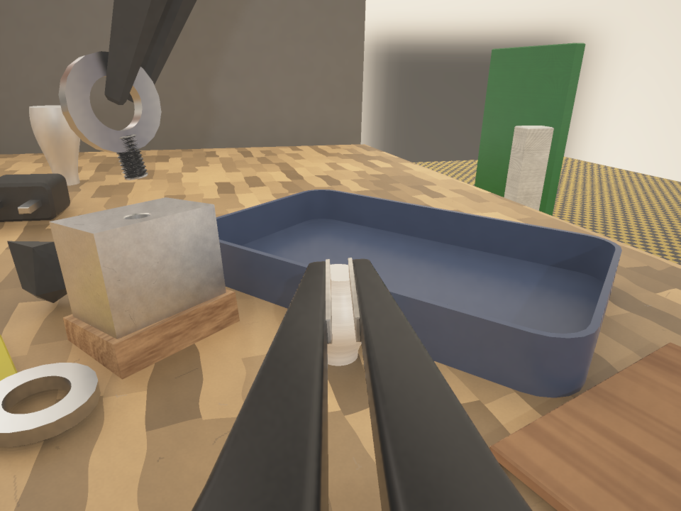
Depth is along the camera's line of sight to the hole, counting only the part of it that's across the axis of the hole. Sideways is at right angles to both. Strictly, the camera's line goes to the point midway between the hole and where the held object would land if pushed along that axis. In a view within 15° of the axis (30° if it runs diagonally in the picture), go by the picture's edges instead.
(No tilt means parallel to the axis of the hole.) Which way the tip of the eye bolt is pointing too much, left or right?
It points too much to the right.

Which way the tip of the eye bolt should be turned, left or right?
It should be turned to the left.

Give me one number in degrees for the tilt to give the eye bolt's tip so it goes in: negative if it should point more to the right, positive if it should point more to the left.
+6.8°

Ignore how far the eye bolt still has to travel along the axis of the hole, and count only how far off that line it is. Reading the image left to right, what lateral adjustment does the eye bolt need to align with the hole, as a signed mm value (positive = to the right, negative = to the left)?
-2.1 mm

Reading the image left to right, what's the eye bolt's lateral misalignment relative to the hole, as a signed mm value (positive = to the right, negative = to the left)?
+2.1 mm

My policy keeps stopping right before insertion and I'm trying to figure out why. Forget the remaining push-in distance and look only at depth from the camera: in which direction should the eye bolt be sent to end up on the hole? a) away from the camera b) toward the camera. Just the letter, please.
b
